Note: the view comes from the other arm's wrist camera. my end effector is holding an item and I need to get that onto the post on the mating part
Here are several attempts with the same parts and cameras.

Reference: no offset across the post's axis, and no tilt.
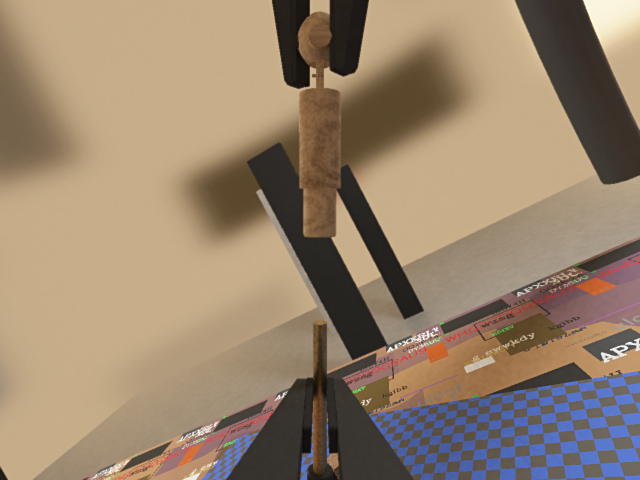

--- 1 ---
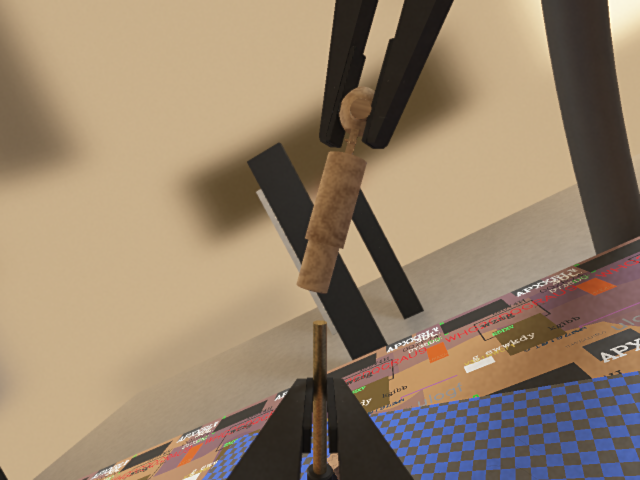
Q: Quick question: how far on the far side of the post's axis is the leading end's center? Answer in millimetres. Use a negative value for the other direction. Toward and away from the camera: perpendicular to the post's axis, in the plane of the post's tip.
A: 0.1
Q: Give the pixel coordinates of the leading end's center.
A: (311,289)
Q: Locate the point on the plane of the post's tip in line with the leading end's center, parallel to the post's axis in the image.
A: (311,322)
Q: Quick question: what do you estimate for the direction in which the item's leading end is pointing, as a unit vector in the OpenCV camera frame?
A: [-0.27, 0.96, 0.00]

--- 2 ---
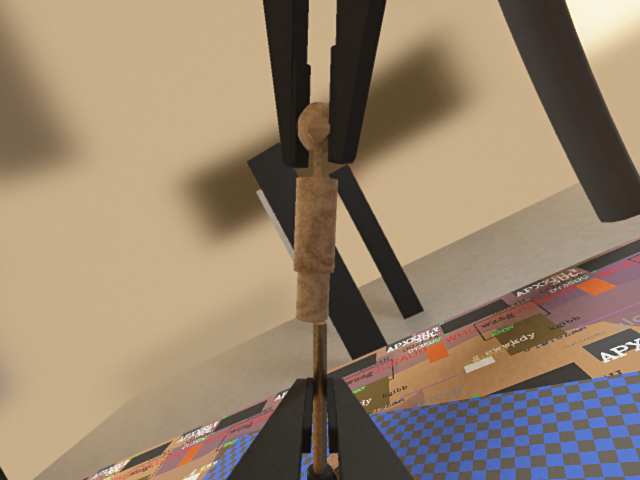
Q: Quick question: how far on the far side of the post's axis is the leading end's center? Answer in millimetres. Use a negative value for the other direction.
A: -2.6
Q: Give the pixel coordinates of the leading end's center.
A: (311,317)
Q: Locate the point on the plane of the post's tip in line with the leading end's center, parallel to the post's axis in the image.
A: (311,324)
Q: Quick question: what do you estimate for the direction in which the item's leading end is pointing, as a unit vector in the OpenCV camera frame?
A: [-0.04, 1.00, 0.07]

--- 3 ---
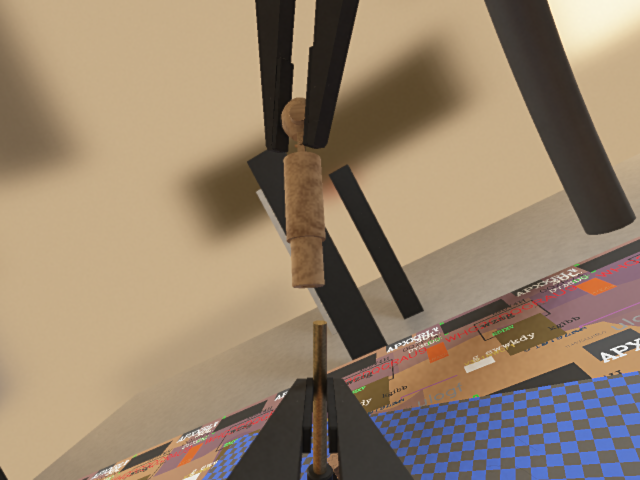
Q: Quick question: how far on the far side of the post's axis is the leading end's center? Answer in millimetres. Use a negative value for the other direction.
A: -1.1
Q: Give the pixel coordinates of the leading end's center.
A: (308,286)
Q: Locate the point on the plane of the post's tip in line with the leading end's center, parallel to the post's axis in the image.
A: (308,323)
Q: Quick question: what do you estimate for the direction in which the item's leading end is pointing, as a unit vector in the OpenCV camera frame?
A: [0.06, 0.97, -0.23]

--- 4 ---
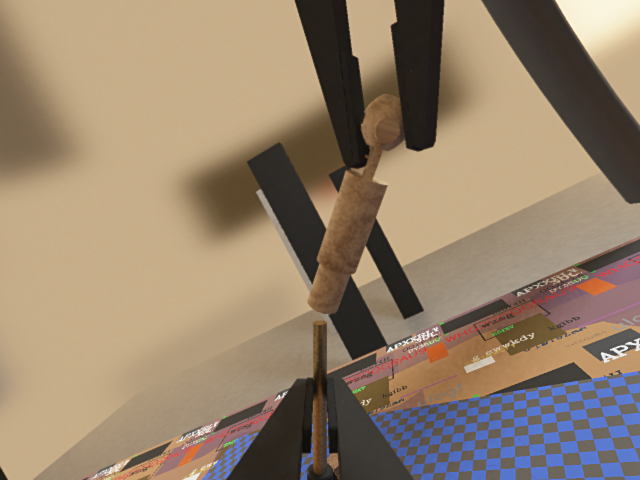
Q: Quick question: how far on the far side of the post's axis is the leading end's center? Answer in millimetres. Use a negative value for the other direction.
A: 1.0
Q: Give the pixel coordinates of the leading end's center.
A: (322,305)
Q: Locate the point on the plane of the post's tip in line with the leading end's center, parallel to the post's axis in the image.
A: (322,321)
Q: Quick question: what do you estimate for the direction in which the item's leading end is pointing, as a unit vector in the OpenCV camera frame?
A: [-0.30, 0.90, 0.31]

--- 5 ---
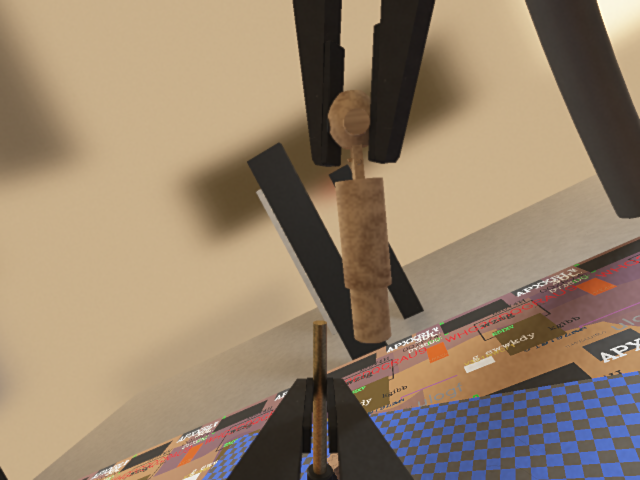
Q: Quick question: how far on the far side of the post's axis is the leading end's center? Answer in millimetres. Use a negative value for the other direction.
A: -16.8
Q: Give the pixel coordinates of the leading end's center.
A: (372,336)
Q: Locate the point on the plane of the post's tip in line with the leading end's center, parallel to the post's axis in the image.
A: (372,340)
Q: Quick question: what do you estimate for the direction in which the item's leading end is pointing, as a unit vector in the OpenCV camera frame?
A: [0.10, 0.99, 0.11]

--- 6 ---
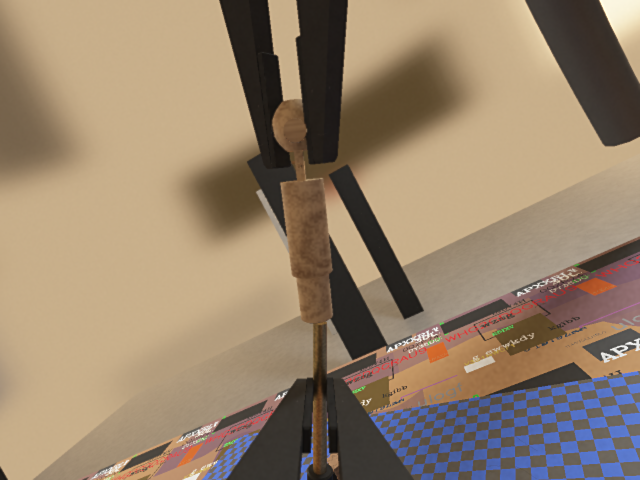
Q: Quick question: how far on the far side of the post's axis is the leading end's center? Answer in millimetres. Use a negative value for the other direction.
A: -0.7
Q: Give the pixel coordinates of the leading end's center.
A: (317,316)
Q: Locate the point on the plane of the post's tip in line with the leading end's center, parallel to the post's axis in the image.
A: (317,323)
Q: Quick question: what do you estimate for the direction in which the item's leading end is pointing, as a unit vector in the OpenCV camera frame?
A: [0.10, 0.97, 0.20]

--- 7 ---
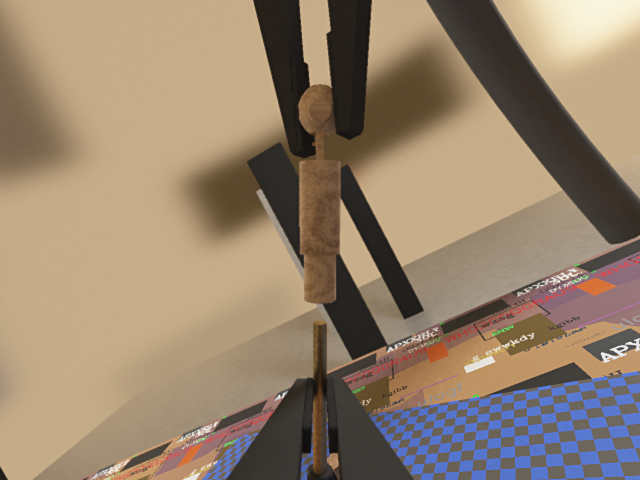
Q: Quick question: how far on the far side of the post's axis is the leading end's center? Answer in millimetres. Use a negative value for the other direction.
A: 0.0
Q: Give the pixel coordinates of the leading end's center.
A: (320,299)
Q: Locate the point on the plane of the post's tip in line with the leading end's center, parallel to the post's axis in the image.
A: (320,322)
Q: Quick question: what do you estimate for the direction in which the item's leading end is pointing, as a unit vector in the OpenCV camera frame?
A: [0.00, 1.00, 0.09]
